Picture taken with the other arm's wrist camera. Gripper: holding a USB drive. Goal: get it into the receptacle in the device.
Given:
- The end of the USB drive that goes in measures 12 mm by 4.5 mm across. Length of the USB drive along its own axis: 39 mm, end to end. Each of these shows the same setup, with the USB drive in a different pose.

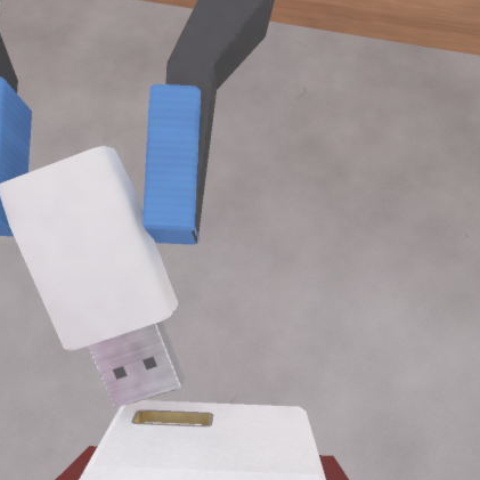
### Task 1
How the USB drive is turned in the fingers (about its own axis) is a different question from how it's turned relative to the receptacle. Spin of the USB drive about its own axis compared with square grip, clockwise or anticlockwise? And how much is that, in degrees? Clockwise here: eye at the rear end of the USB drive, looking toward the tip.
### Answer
3° clockwise
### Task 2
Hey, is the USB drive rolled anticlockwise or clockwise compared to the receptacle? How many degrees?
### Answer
3° clockwise
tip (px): (150, 393)

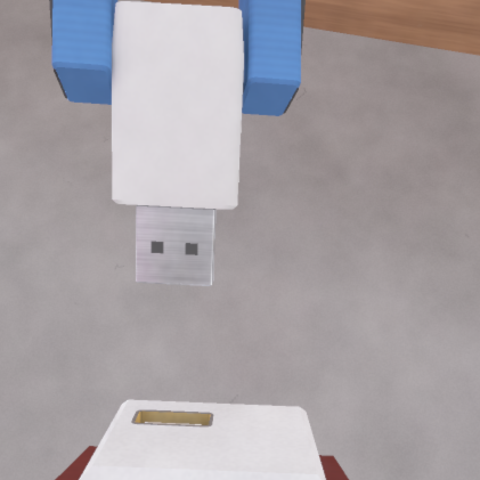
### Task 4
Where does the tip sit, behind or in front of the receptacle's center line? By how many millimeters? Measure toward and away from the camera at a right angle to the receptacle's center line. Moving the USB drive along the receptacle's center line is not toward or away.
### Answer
0.0 mm
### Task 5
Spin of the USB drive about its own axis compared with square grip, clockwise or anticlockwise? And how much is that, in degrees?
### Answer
8° clockwise
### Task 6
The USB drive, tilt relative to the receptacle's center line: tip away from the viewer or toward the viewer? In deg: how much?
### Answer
0°
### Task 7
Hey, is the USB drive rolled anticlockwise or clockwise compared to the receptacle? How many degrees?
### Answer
0°
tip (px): (175, 282)

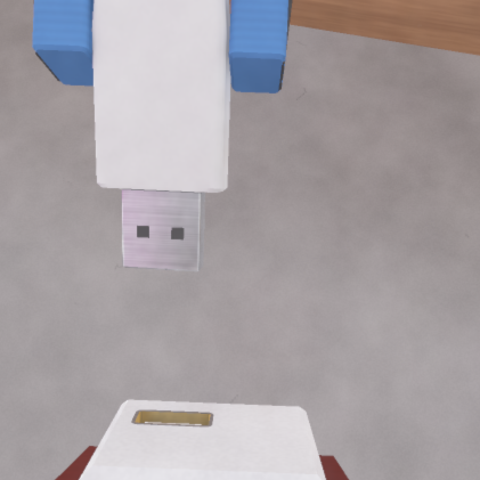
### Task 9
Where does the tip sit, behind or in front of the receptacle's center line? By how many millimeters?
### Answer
0.6 mm in front
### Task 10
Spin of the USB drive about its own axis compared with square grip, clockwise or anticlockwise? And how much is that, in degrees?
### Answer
4° clockwise
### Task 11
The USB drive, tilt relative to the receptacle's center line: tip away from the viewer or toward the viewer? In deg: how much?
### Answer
2° away
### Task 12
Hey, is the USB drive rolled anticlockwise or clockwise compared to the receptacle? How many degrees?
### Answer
6° clockwise
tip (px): (163, 267)

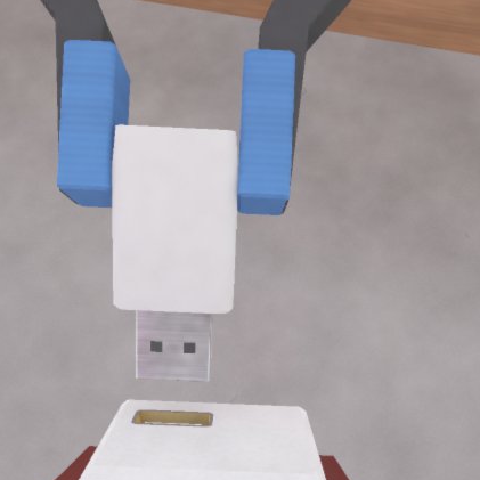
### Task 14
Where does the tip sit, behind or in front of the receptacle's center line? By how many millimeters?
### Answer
0.0 mm
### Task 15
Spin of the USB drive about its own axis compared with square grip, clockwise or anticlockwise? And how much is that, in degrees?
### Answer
0°
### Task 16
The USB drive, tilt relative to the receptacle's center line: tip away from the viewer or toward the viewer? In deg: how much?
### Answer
0°
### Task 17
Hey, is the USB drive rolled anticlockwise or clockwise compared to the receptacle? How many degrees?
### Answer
0°
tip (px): (174, 376)

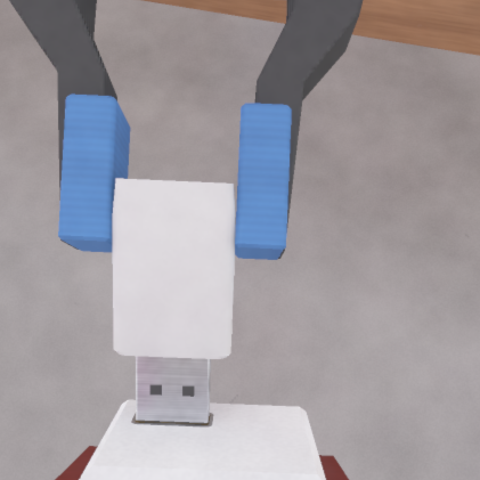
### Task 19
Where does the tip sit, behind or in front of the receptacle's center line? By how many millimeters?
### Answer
0.0 mm
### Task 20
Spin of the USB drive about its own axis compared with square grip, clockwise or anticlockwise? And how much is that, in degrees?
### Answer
0°
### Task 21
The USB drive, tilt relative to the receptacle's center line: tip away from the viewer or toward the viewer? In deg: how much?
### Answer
0°
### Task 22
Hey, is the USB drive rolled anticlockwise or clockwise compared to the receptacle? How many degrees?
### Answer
0°
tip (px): (173, 417)

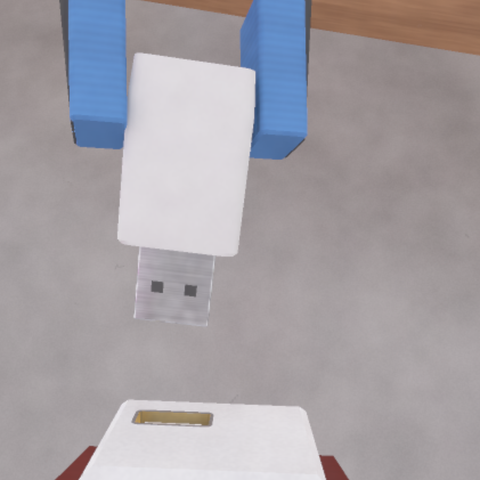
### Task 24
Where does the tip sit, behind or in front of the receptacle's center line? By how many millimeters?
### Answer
1.4 mm behind
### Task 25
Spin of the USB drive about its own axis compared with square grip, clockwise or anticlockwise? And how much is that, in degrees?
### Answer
12° clockwise
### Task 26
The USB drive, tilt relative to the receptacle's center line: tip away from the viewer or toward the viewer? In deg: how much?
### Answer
1° away
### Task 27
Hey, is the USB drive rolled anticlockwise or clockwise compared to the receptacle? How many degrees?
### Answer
2° anticlockwise
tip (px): (171, 319)

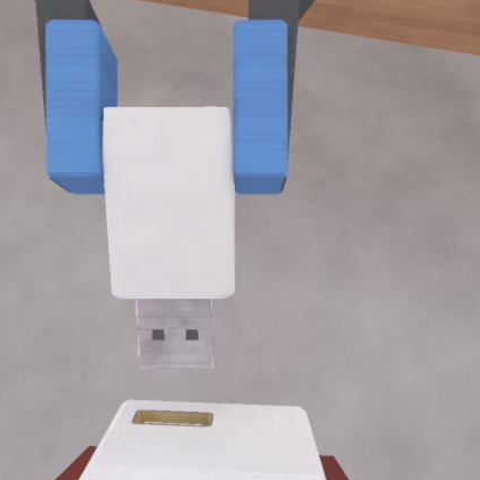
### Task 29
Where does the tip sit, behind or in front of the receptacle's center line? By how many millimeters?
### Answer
1.3 mm in front
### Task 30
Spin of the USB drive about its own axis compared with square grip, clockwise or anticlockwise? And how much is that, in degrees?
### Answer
0°
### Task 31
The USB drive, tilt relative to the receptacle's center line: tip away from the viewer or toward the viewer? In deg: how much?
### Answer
1° away
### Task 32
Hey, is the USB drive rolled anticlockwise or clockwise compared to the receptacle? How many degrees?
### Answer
0°
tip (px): (178, 364)

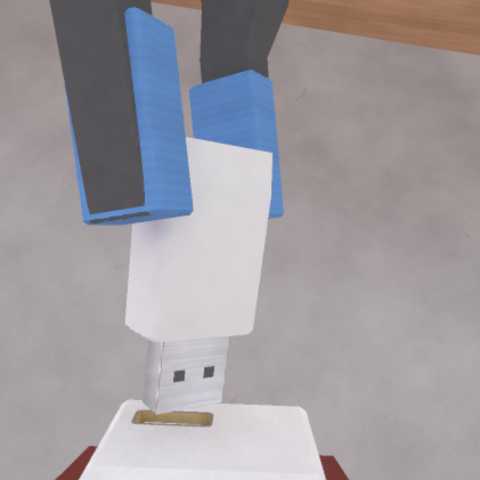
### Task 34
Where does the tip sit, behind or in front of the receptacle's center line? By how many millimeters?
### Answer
6.6 mm in front
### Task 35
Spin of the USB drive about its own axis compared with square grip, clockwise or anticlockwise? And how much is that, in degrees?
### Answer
24° clockwise
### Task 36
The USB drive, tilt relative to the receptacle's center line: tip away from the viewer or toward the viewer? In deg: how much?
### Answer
1° away
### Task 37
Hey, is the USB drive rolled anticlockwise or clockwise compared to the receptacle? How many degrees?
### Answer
37° anticlockwise
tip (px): (182, 403)
